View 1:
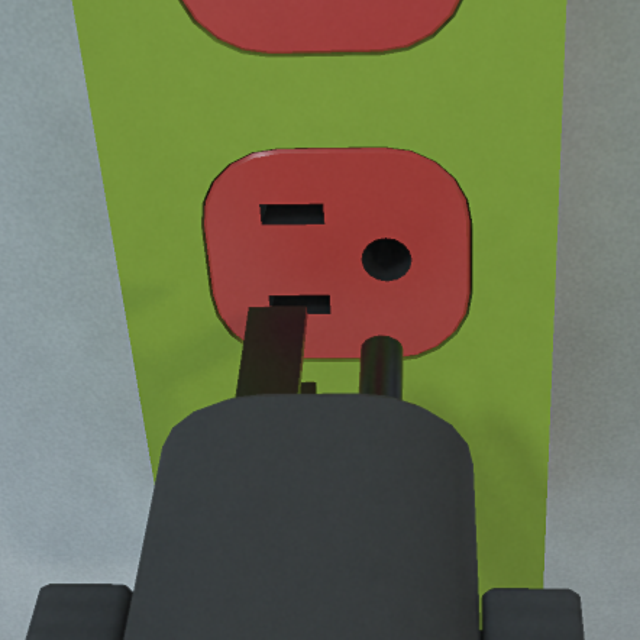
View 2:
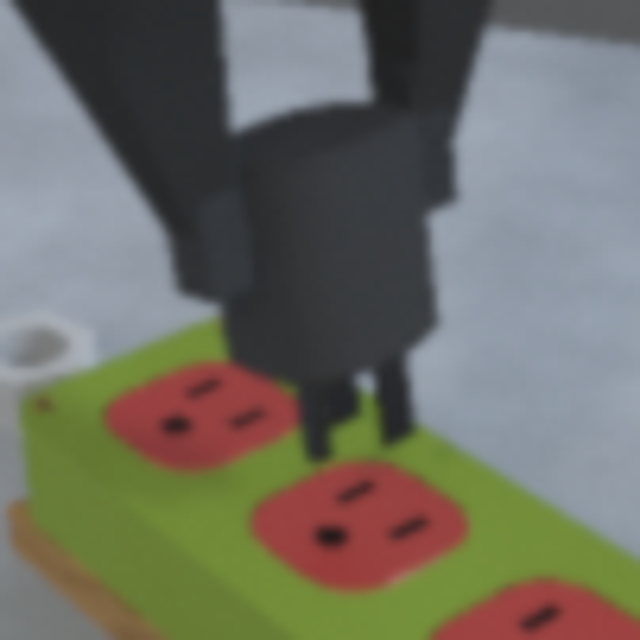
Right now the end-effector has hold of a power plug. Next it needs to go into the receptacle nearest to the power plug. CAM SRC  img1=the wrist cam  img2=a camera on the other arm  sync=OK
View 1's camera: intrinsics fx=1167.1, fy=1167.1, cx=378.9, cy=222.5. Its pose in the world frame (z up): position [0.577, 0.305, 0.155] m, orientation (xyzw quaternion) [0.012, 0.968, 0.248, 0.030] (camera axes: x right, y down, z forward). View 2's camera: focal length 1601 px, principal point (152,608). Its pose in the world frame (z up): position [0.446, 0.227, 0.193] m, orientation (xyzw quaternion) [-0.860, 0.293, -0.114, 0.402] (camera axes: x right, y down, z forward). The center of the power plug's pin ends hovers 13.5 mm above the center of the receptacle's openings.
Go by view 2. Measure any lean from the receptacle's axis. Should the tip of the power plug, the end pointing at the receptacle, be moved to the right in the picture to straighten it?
No

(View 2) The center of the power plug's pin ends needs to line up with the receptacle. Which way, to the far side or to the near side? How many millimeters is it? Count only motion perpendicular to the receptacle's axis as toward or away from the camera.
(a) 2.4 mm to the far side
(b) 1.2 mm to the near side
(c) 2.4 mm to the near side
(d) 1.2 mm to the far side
c

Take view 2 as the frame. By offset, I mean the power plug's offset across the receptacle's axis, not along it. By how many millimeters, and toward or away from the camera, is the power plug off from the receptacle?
2.4 mm away from the camera.

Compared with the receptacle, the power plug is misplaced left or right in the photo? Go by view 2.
Left

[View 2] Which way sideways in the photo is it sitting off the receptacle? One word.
left

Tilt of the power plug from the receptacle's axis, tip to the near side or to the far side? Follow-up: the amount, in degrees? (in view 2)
Near side, 9.3°
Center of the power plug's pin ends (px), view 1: (329,347)
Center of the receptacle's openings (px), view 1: (338,260)
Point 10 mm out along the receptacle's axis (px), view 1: (330,305)
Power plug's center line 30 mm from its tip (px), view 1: (311,588)
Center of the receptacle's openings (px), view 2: (358,522)
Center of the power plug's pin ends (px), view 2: (348,444)
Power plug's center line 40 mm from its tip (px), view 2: (312,197)
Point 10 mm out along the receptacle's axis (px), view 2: (361,471)
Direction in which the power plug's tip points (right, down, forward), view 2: [0.19, 0.85, 0.49]
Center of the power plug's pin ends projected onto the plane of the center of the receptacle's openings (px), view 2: (344,512)
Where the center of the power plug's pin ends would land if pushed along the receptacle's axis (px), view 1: (339,283)

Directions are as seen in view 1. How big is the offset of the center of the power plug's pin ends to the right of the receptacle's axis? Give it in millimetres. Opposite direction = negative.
0.6

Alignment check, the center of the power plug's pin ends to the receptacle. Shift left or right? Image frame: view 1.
Left
